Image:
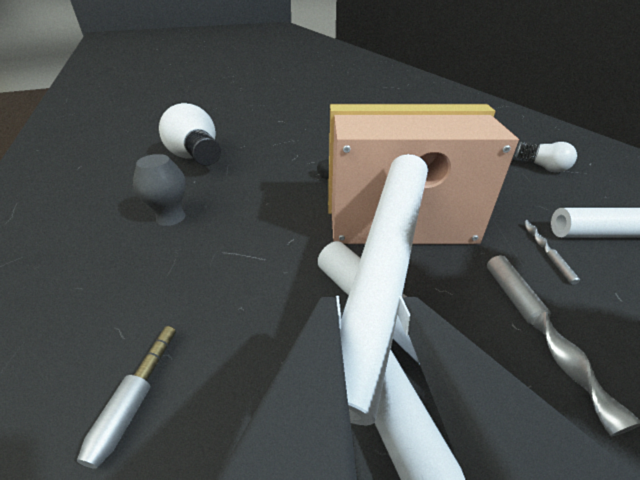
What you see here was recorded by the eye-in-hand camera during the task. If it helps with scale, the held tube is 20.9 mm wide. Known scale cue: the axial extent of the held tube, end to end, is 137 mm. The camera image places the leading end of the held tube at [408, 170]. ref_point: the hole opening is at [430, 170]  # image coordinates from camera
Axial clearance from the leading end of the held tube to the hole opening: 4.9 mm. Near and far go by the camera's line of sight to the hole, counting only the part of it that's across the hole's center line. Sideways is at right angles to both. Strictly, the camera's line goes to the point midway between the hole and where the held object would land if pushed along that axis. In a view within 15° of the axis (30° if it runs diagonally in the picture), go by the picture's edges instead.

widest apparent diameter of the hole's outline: 38 px
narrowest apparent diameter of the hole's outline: 30 px
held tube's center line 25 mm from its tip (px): [401, 197]
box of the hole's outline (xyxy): [412, 153, 448, 186]
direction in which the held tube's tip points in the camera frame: [0.32, -0.71, 0.62]
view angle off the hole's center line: 32 degrees
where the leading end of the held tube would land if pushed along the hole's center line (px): [406, 166]
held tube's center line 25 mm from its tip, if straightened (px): [418, 192]

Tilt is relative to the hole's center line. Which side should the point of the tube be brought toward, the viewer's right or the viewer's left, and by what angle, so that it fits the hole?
The viewer's left, 22°

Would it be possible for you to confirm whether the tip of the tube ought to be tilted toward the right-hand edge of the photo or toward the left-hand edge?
It ought to be tilted toward the left-hand edge.

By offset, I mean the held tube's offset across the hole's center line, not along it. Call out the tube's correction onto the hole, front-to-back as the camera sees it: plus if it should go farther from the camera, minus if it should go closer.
+10.1 mm
